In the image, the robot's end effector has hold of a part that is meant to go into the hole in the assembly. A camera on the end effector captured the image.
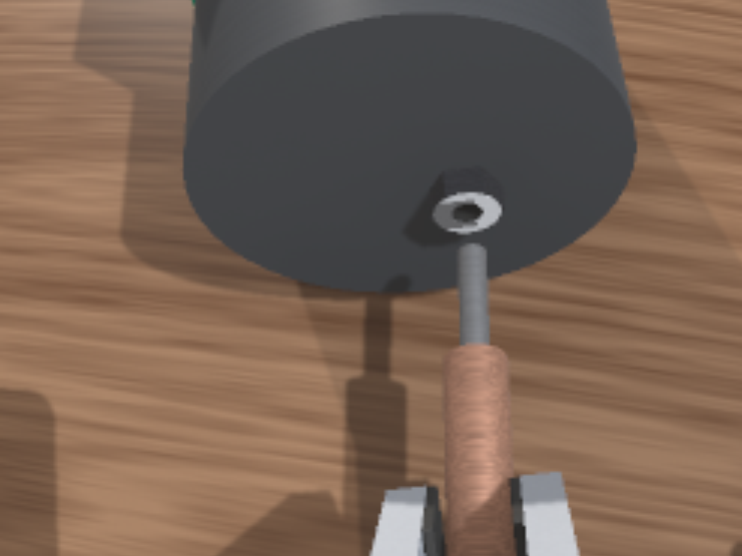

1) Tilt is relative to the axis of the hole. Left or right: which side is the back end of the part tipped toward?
Left
